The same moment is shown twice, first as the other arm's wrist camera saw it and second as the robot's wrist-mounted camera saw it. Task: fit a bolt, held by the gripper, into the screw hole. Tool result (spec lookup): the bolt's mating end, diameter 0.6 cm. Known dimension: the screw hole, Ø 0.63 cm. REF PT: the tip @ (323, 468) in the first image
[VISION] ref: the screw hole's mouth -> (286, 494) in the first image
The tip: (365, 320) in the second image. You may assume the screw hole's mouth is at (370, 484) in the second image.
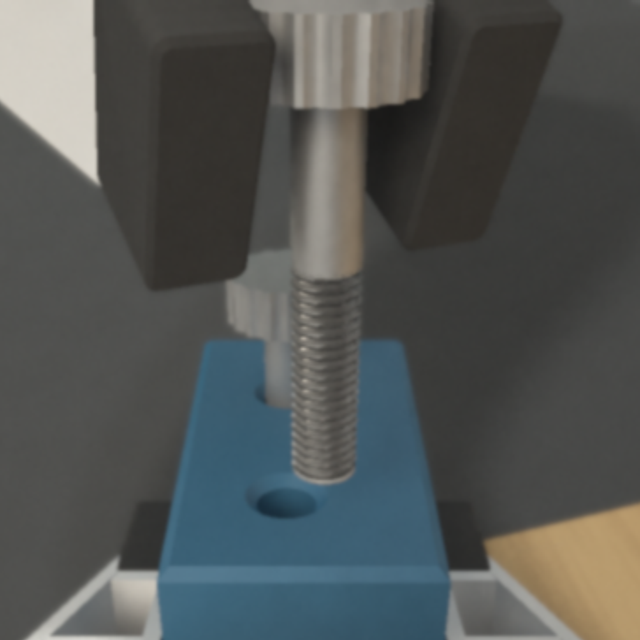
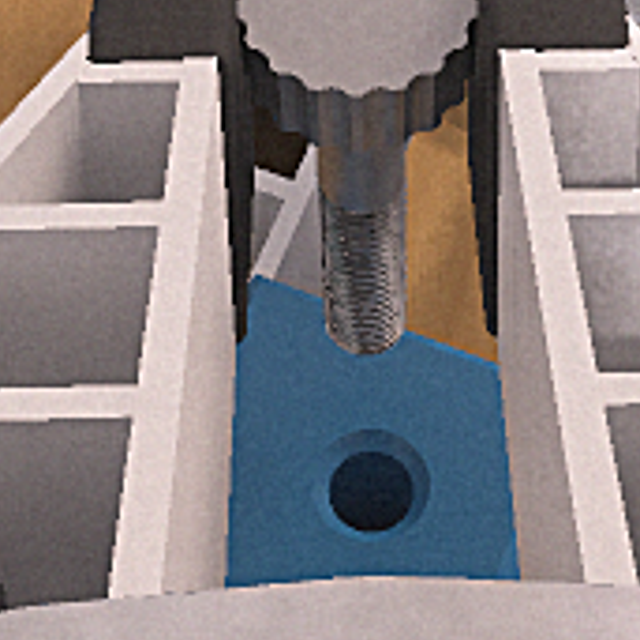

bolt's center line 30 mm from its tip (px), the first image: (328, 129)
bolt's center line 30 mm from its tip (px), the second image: (359, 79)
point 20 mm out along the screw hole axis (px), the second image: (367, 352)
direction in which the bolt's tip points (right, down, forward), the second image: [0.02, 0.65, 0.76]
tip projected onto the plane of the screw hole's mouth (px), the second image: (367, 374)
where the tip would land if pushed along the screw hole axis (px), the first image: (322, 540)

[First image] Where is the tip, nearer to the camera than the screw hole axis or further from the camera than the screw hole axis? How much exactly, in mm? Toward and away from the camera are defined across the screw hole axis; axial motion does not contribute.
nearer, 8.0 mm

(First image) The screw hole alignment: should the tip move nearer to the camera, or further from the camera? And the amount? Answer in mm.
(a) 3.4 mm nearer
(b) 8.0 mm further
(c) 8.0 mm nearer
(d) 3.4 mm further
b

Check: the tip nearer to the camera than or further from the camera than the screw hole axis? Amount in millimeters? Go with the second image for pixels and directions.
further, 8.8 mm

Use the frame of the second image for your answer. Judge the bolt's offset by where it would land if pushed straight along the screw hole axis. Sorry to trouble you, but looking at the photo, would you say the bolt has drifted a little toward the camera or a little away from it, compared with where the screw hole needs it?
away
